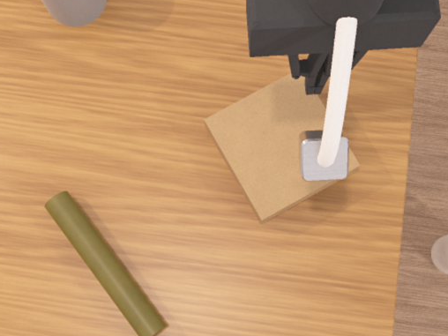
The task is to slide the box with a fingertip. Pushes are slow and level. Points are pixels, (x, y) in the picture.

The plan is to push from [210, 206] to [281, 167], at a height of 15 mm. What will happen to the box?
It slides, and turns counterclockwise by about 15° (seen from above).
